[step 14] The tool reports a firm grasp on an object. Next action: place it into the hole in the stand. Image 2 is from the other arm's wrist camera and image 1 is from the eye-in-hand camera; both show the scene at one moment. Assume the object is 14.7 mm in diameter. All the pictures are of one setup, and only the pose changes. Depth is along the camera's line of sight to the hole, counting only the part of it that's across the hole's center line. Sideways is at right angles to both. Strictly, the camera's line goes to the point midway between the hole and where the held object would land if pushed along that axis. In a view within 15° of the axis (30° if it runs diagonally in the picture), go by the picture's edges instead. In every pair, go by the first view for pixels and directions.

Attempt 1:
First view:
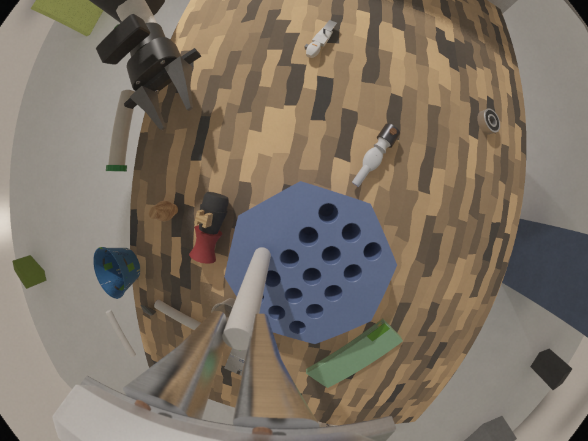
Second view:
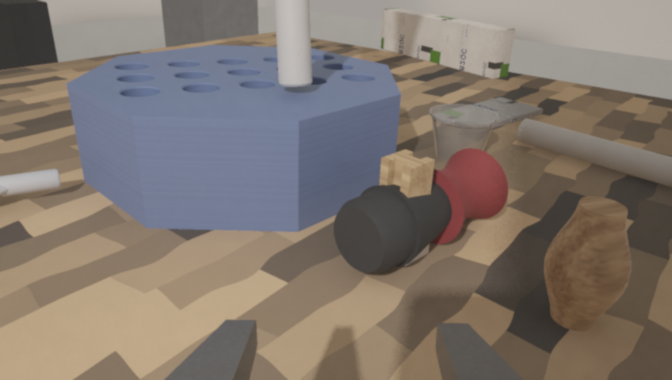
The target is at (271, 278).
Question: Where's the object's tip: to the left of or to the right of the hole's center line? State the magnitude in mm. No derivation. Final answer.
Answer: Left, 18 mm
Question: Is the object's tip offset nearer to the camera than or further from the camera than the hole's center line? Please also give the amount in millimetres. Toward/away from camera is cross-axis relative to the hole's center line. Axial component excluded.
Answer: Nearer, 17 mm
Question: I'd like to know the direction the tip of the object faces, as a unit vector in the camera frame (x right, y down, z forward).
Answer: [-0.02, -0.23, 0.97]

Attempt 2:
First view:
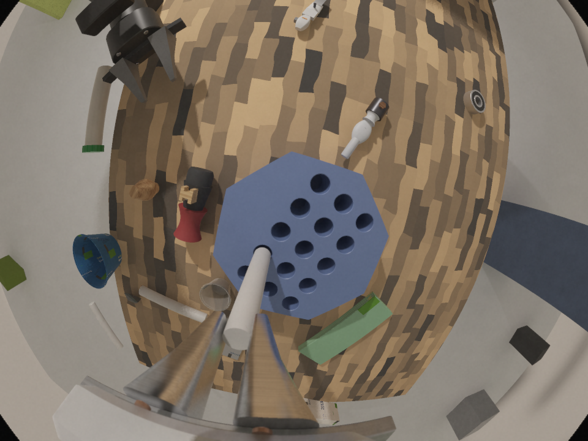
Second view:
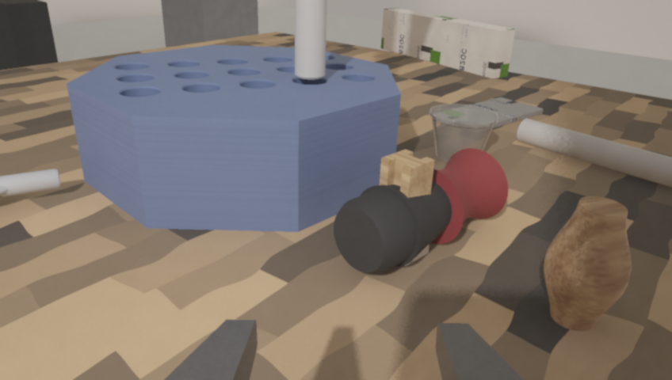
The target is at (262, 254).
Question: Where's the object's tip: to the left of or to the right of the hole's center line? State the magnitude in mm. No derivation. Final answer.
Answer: 0 mm
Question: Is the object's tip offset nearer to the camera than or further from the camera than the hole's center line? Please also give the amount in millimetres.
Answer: 0 mm
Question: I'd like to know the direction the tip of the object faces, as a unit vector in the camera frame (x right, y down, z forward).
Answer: [-0.02, -0.23, 0.97]

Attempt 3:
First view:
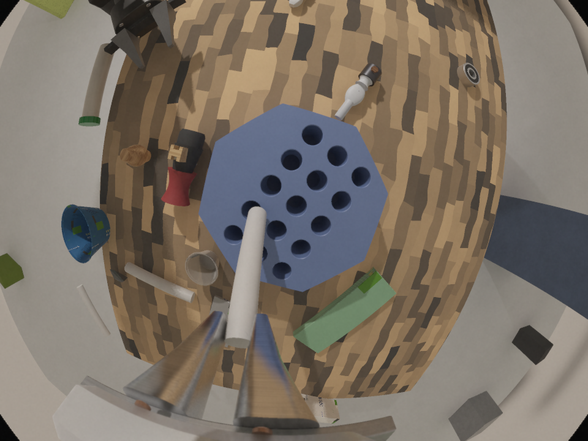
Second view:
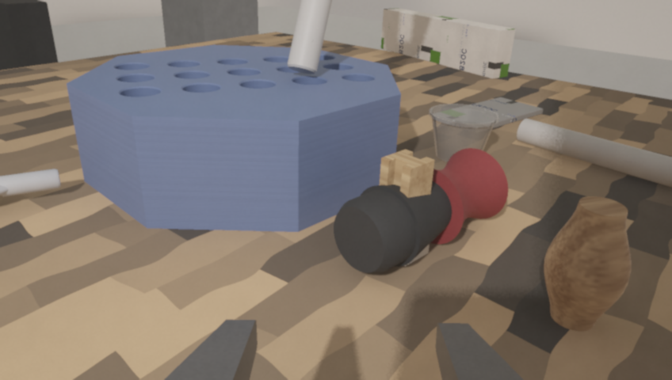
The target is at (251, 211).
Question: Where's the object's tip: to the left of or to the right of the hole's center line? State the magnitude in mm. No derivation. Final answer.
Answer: Right, 6 mm
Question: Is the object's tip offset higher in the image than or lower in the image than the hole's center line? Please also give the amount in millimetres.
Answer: Lower, 1 mm
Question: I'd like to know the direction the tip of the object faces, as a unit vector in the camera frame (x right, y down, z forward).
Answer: [-0.03, -0.61, 0.79]

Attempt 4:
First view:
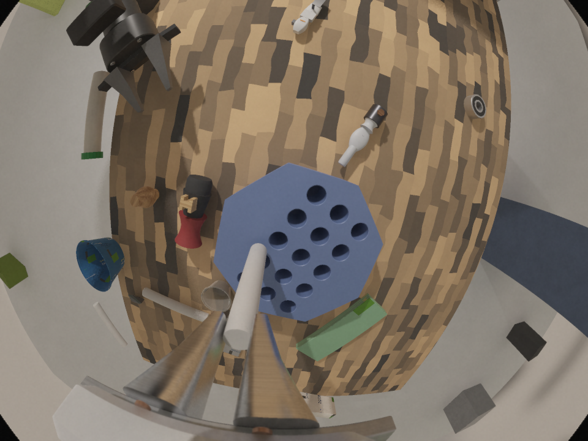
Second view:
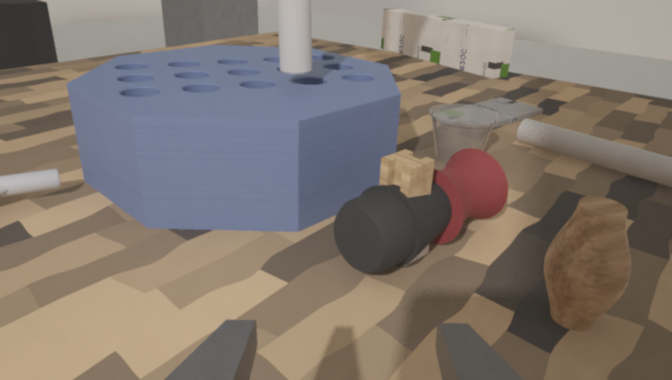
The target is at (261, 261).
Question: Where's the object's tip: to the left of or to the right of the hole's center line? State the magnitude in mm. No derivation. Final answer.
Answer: Left, 5 mm
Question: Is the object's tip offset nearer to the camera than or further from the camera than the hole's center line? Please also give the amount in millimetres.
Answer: Nearer, 13 mm
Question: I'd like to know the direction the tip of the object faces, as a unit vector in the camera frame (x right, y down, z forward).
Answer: [-0.05, -0.27, 0.96]
